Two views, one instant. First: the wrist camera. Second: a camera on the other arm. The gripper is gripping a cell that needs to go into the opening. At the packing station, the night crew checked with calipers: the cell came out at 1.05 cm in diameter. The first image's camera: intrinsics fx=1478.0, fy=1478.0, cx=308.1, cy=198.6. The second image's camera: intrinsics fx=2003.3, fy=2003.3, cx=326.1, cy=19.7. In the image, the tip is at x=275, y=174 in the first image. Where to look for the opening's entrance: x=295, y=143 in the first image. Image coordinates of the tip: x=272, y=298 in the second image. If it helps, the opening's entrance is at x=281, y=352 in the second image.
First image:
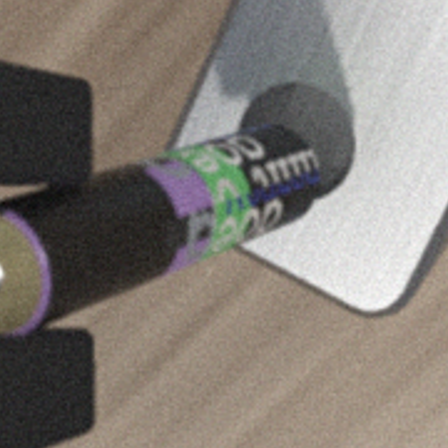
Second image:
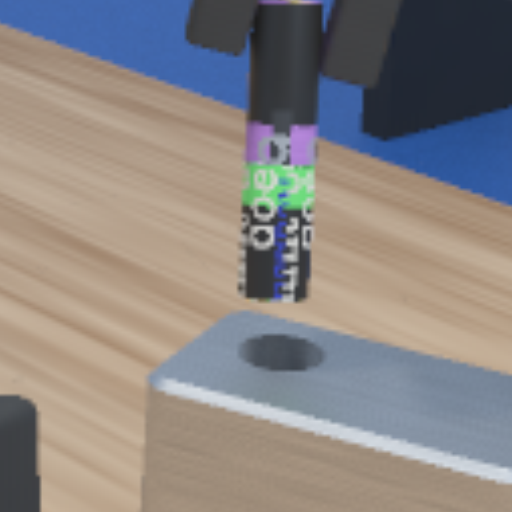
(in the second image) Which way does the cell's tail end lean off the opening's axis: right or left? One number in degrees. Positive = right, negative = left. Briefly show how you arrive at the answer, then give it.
Tip at x=272, y=298
30 mm back along its center line: x=283, y=94
If it were straight, that would be at x=287, y=103
The difference has a component of 5.2 px left
At about 6.88 px/mm, that's 5.2 / 6.88 = 0.8 mm
Its tail end leans asin(0.8 / 30) = 2° that way, so its tip points right
Answer: -2
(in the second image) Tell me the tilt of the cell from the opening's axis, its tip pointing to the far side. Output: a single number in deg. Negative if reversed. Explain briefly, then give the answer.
If it were straight, the cell would be seen about 68° from end-on
It's seen about 82° from end-on
Its tail end leans 82 - 68 = 14° to the far side, so its tip points to the near side
Answer: -14
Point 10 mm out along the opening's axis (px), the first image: x=271, y=158
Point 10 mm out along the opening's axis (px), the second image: x=286, y=290
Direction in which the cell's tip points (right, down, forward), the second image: [-0.05, 1.00, 0.00]
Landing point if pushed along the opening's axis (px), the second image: x=268, y=352
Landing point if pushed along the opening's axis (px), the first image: x=296, y=160
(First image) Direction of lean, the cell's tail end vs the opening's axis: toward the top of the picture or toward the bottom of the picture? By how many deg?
Down, 1°
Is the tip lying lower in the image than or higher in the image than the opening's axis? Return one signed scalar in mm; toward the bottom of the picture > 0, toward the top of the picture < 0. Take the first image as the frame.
1.9
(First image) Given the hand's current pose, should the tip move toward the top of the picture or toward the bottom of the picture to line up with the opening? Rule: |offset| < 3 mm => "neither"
neither
